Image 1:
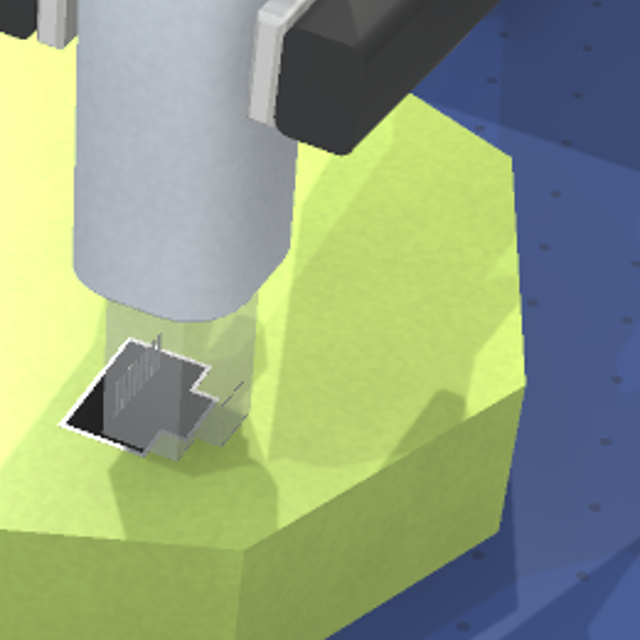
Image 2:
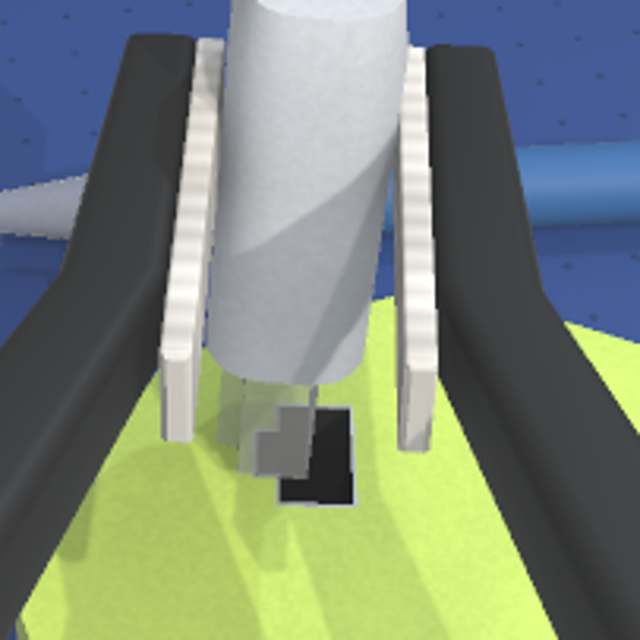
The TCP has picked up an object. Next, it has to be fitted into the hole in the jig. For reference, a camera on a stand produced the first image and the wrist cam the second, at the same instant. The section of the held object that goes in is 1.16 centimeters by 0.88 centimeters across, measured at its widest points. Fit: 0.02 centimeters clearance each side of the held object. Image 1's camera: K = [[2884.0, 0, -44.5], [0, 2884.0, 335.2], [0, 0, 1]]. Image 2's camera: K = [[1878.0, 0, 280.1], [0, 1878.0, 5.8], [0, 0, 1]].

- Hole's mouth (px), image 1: (136, 396)
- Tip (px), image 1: (174, 409)
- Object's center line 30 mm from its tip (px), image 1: (189, 93)
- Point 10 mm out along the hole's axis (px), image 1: (142, 300)
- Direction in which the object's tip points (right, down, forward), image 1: [0.01, 0.79, 0.61]
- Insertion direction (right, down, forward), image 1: [-0.01, 0.77, 0.64]
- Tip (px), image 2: (274, 430)
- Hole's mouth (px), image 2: (315, 454)
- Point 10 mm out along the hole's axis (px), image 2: (320, 382)
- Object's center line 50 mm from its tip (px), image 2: (319, 17)
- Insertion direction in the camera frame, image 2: [-0.04, 0.81, 0.58]
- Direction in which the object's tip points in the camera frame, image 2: [-0.08, 0.80, 0.60]
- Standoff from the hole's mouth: 1.5 mm
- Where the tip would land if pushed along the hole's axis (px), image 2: (273, 440)
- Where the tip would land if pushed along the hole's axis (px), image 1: (172, 423)

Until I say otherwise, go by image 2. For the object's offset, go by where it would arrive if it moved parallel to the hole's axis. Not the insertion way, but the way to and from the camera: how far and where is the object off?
1.3 mm too far from the camera

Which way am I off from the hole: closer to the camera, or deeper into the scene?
Deeper into the scene.

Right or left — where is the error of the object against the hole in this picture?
Left

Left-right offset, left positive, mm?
4.1 mm

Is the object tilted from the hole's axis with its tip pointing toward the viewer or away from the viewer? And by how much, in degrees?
Away, 1.2°

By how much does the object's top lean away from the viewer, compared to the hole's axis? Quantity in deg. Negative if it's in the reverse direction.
-1.2

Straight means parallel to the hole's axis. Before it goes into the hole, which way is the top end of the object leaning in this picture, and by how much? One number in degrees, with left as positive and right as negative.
-2.1°

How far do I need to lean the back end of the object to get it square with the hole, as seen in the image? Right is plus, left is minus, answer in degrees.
-2.1°

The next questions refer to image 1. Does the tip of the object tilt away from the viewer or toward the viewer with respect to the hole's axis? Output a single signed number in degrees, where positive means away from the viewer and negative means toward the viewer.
-2.0

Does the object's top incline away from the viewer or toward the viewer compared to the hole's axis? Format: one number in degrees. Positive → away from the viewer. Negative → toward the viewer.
2.0
